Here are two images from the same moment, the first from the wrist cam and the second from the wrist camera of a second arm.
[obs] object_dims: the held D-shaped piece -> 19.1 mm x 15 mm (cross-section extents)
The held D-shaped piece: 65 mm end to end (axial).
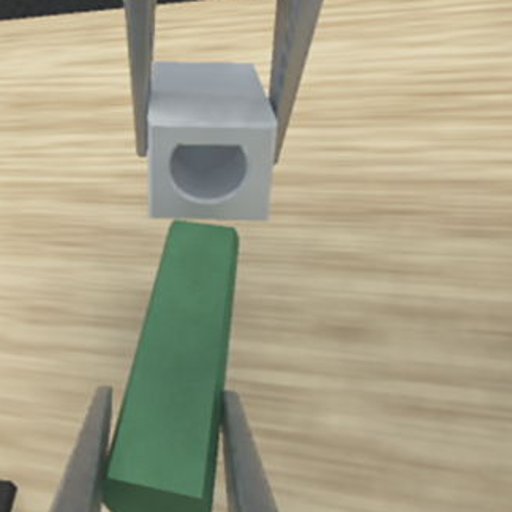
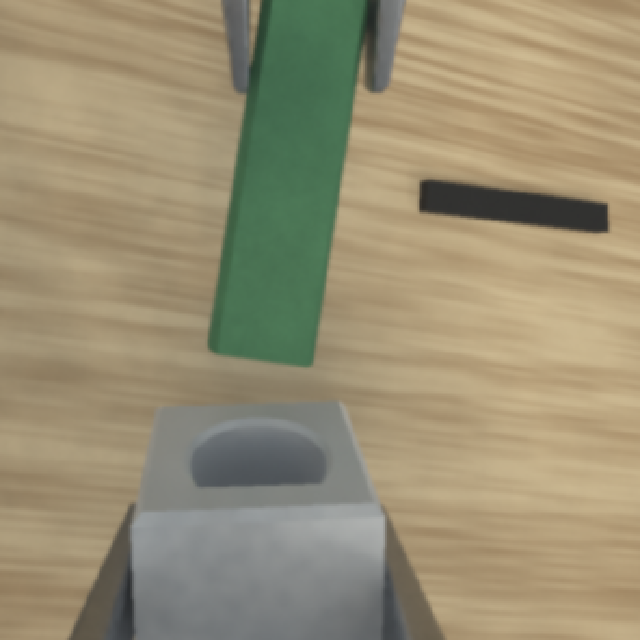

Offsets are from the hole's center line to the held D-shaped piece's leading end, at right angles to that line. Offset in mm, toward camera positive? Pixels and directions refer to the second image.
-16.1 mm
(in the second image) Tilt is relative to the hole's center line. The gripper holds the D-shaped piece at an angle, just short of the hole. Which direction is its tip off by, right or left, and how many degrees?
Left, 9 degrees
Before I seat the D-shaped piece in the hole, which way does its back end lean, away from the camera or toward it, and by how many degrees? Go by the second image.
Away from the camera, by 7 degrees.
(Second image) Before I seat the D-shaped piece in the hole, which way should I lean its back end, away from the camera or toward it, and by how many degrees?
Toward the camera, by 7 degrees.
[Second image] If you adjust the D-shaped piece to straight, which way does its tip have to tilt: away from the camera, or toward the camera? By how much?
Away from the camera, 7 degrees
